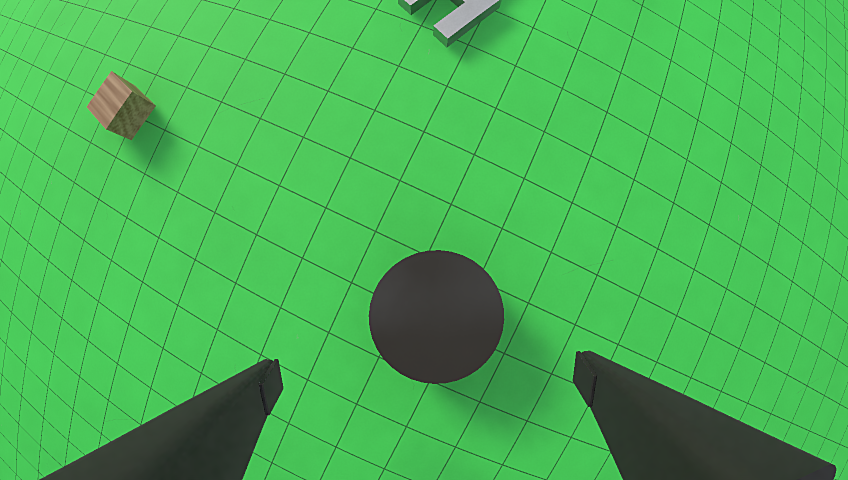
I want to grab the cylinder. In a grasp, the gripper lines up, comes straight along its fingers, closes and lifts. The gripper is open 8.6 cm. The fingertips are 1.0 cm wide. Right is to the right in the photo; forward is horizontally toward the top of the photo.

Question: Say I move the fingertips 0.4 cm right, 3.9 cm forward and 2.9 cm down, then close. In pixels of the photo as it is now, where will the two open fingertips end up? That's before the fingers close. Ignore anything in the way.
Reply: (315, 246) and (557, 239)

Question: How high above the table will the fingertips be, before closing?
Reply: 1.7 cm

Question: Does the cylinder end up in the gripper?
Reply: No.

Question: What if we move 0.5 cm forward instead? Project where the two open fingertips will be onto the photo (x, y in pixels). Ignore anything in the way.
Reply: (280, 359) and (574, 351)

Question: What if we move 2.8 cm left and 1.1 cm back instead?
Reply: (201, 398) and (478, 405)

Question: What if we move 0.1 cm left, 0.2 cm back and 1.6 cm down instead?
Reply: (293, 369) and (554, 362)

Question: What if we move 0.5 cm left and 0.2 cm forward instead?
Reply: (265, 366) and (558, 361)
